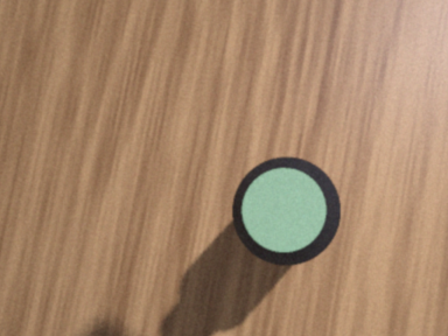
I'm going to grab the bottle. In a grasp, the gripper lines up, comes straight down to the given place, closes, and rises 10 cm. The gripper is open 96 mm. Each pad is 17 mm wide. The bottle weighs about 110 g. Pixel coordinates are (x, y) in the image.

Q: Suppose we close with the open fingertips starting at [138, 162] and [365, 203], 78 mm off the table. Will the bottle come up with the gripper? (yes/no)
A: yes
